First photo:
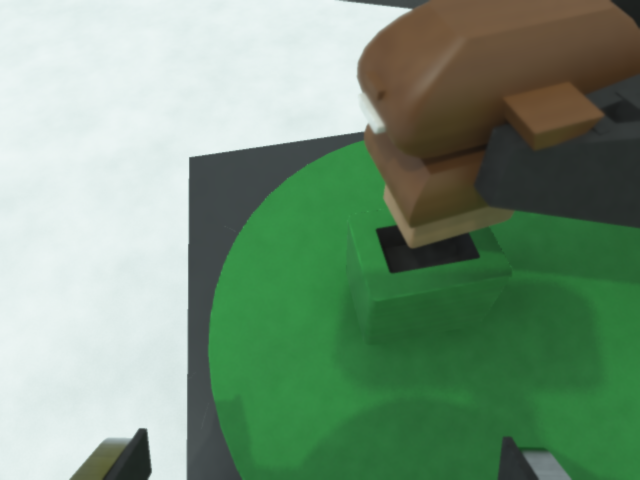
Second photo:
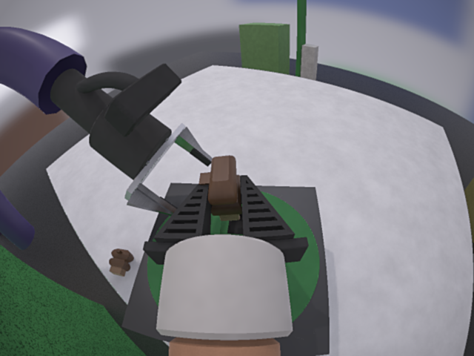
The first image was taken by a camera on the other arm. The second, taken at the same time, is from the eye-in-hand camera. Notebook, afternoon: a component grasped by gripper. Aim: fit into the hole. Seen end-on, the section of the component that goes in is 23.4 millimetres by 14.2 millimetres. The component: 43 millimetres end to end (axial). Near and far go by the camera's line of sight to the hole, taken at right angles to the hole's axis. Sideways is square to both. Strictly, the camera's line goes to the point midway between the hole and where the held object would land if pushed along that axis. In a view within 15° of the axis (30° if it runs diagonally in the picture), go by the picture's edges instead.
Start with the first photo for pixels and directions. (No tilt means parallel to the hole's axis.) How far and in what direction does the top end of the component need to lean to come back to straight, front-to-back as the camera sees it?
1.5° away from the camera

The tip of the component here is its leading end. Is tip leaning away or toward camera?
away

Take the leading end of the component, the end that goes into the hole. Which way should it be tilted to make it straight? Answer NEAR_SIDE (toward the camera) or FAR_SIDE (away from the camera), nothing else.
NEAR_SIDE

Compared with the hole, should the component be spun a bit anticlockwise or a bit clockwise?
clockwise

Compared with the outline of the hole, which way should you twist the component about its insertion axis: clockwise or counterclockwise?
Twist it clockwise.

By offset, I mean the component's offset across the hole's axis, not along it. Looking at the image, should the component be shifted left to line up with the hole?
Yes

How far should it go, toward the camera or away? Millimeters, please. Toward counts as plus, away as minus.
-4 mm
